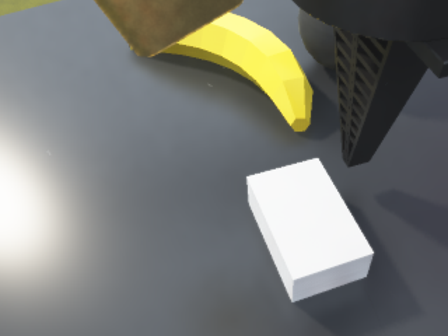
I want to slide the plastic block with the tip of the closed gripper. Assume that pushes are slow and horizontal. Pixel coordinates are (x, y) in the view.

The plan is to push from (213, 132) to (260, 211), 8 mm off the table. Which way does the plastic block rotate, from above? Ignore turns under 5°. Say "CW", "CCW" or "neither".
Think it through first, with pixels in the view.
In the view, it goes mostly down.
The center of mass is at (305, 226).
The push's line passes left of the center of mass.
Pushing down, left of the center of mass, turns it counterclockwise.
Answer: CCW
